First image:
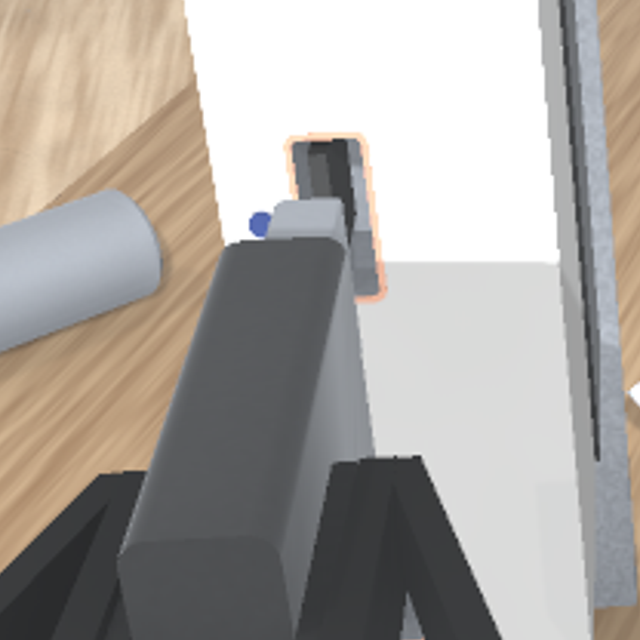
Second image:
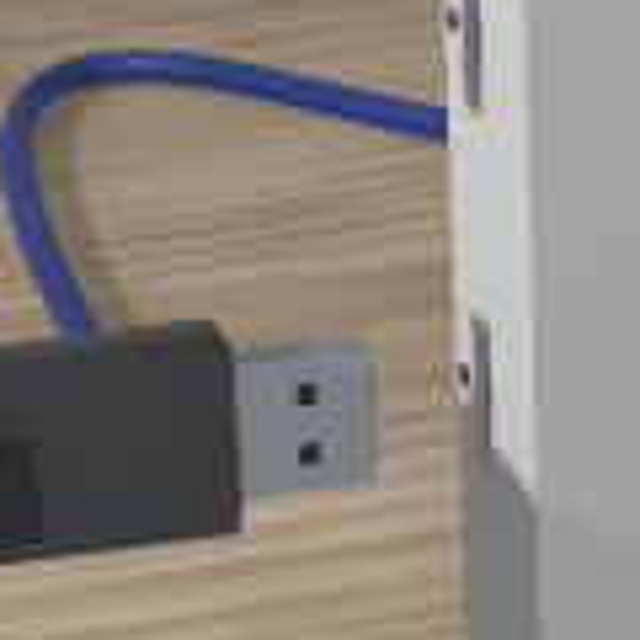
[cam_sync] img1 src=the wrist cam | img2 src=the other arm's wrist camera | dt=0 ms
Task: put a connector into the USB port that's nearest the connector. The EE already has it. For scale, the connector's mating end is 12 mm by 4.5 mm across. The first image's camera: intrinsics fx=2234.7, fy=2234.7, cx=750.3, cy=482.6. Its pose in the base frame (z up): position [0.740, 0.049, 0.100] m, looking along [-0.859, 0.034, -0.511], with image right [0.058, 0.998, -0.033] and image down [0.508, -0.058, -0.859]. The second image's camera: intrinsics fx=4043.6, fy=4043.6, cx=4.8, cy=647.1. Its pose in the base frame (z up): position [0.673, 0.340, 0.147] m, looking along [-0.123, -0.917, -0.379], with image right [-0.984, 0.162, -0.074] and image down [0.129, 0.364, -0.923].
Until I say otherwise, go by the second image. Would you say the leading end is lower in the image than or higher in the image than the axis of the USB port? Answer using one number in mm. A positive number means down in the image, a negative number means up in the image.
0

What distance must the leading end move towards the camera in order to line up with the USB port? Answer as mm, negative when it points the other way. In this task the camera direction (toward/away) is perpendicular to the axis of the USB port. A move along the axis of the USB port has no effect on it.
0

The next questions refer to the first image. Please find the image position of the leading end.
(320, 278)

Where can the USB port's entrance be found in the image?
(336, 219)

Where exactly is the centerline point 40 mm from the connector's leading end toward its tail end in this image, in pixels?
(242, 601)

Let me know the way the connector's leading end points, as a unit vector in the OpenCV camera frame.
[-0.06, -0.51, 0.86]

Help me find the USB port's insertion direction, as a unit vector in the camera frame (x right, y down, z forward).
[-0.06, -0.51, 0.86]

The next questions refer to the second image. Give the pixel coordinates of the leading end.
(368, 407)

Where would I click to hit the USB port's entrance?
(482, 393)

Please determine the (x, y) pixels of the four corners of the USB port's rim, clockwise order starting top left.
(472, 314), (488, 331), (492, 472), (476, 454)

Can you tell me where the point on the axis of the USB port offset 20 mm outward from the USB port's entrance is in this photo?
(251, 422)

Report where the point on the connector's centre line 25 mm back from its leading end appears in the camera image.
(76, 445)

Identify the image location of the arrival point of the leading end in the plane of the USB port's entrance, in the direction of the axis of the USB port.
(482, 393)

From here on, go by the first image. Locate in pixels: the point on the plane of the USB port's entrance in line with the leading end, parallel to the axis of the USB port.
(334, 219)
